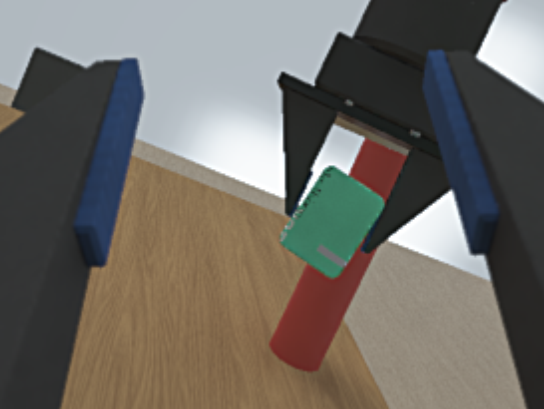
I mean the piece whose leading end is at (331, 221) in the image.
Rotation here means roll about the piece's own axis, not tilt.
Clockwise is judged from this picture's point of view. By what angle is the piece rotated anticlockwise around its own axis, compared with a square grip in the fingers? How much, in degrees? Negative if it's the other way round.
-8
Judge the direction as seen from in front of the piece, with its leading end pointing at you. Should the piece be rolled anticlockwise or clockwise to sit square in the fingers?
Anticlockwise
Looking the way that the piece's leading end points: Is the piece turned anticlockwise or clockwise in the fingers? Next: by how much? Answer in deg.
Anticlockwise, 8°
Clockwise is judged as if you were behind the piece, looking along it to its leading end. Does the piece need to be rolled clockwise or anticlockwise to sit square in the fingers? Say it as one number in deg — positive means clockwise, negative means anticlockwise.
8
